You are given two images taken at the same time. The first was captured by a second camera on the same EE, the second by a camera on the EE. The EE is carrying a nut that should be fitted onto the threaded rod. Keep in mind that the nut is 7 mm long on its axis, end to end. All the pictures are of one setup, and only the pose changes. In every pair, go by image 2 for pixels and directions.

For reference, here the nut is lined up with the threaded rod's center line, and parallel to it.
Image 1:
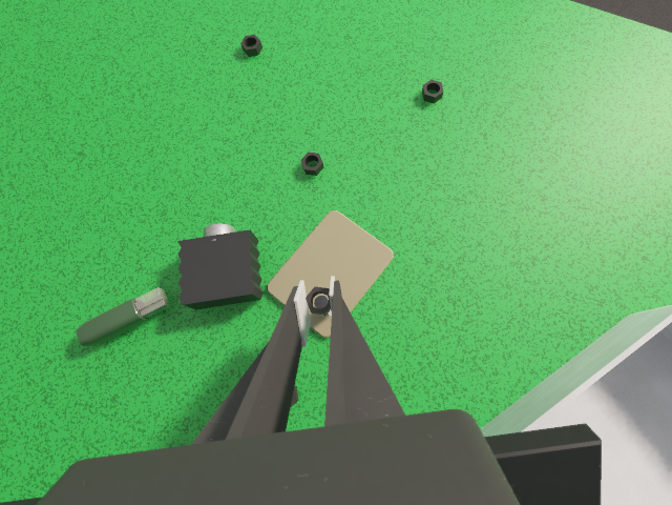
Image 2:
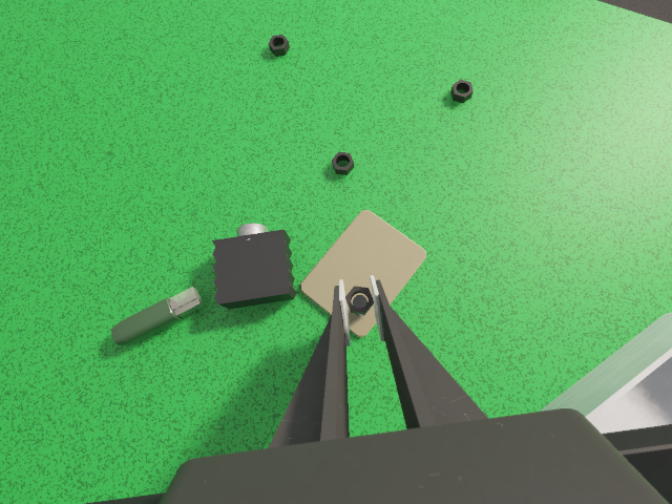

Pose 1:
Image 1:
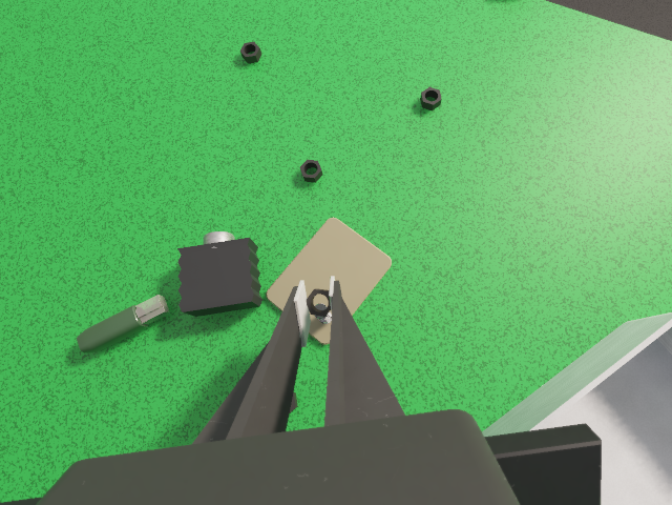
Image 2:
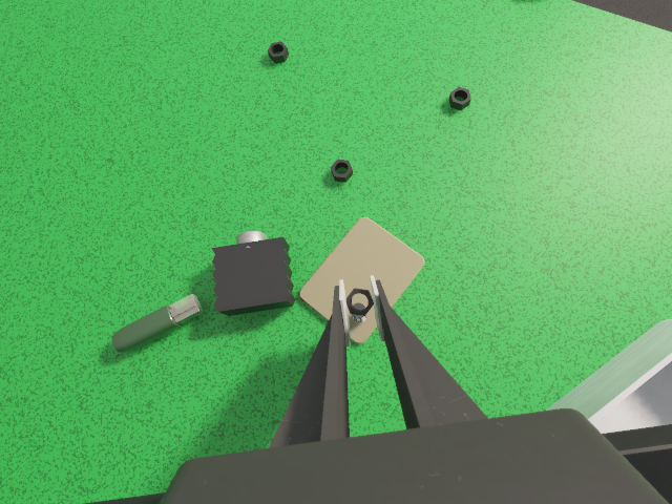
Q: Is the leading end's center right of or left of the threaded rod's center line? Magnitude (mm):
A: Right, 1.2 mm

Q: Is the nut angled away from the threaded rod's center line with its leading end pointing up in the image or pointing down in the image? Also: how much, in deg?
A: Up, 15°

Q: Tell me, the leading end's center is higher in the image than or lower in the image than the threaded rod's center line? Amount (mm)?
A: Higher, 4.0 mm
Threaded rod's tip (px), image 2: (358,309)

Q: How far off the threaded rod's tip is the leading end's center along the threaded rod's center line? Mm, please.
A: Unclear from this far: about 1 to 23 mm. A closer look would settle it.
